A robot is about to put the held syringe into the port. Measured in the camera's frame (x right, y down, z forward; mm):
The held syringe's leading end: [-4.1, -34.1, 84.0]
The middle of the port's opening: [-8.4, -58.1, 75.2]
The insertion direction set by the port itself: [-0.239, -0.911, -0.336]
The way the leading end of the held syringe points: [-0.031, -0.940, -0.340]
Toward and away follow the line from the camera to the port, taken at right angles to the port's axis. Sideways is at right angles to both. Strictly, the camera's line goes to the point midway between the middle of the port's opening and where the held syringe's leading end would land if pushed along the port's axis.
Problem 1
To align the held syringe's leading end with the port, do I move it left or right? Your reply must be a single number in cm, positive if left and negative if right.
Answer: -0.20
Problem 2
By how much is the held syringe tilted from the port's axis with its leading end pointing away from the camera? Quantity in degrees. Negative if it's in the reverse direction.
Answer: 0
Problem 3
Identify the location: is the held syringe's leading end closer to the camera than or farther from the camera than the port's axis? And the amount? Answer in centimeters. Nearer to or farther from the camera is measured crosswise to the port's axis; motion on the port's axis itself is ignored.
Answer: 0.01 cm closer
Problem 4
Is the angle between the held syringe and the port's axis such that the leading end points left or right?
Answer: Right
